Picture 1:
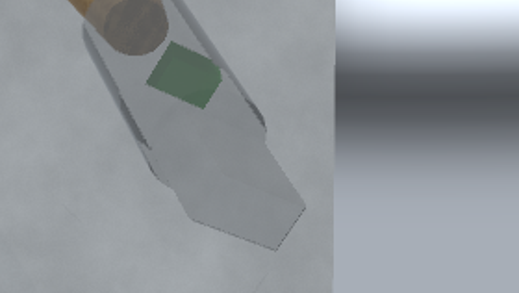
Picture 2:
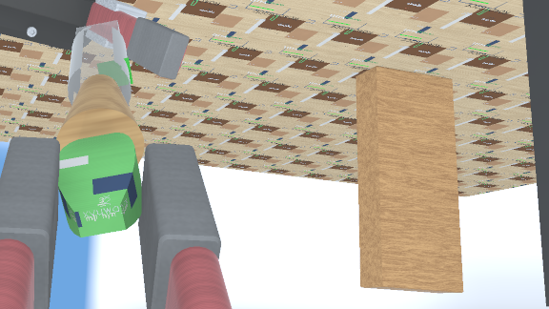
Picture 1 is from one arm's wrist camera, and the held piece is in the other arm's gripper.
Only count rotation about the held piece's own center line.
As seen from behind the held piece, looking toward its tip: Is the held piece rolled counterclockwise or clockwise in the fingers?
counterclockwise

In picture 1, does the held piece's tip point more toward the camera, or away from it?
toward

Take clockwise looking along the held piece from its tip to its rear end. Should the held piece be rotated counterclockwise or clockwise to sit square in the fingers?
counterclockwise
